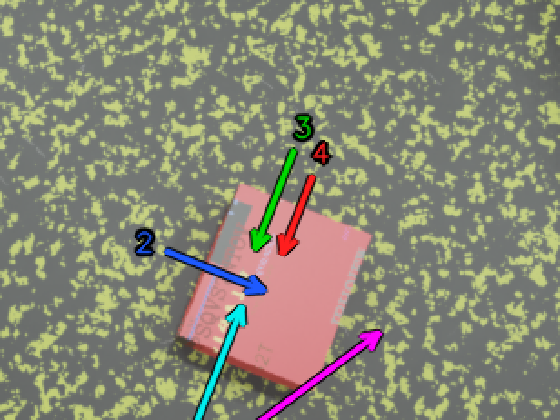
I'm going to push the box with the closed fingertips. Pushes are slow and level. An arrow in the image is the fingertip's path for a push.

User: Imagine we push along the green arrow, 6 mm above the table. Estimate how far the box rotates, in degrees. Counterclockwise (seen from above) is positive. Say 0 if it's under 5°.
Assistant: 6
